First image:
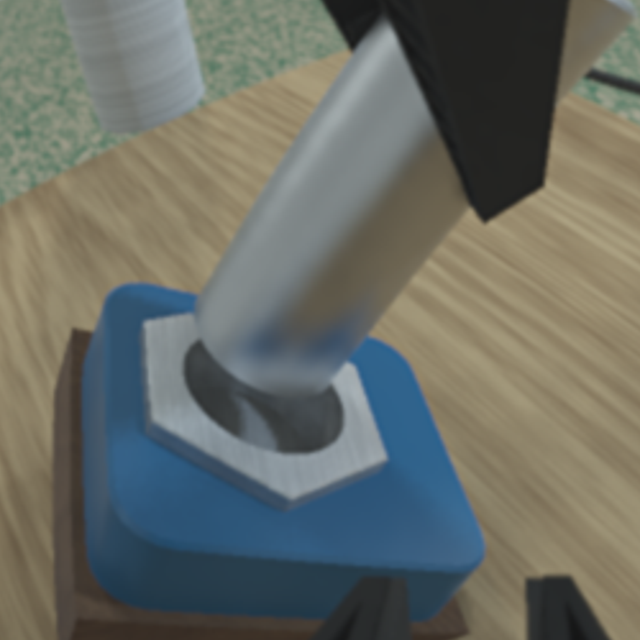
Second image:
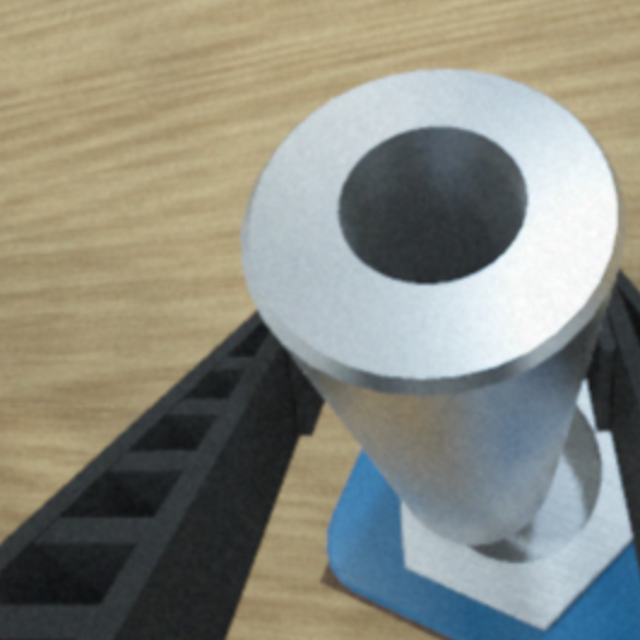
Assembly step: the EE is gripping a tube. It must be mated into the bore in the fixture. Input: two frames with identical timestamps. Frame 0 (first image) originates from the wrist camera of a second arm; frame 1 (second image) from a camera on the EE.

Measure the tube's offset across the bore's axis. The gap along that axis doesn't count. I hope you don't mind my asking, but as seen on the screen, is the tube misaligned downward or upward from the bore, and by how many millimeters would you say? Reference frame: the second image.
Upward, 1 mm
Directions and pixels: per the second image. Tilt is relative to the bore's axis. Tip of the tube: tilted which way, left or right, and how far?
6° to the left
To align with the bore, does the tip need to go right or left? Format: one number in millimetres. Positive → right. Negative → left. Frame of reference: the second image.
8
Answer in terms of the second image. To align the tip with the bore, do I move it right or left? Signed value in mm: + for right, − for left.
8
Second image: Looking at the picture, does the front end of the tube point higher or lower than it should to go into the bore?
lower
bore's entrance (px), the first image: [265, 389]
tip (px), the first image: [266, 336]
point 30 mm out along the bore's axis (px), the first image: [328, 273]
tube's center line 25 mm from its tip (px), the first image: [327, 247]
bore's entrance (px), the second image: [515, 463]
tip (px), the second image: [475, 452]
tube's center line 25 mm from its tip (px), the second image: [469, 419]
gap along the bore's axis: 8 mm
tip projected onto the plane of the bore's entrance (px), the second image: [480, 459]
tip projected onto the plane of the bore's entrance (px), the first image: [252, 363]
